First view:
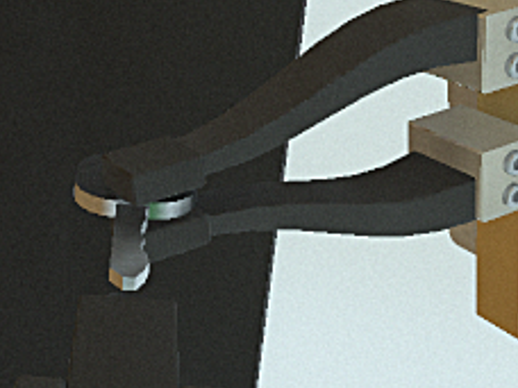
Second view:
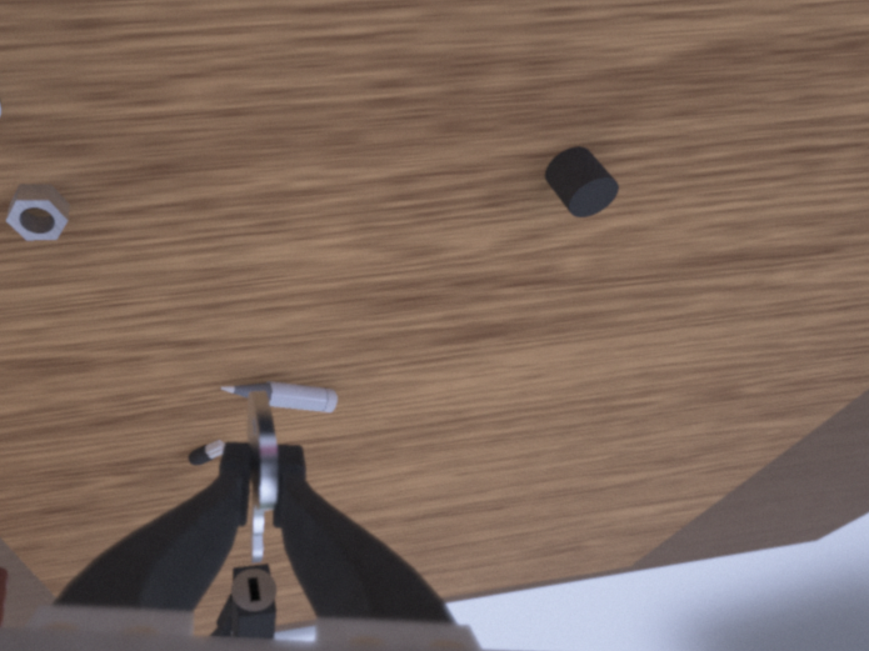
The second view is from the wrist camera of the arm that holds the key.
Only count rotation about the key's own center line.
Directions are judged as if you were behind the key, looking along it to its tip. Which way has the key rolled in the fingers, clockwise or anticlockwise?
anticlockwise
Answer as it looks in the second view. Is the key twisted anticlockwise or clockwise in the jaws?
anticlockwise
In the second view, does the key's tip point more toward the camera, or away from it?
away
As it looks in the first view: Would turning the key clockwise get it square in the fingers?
no
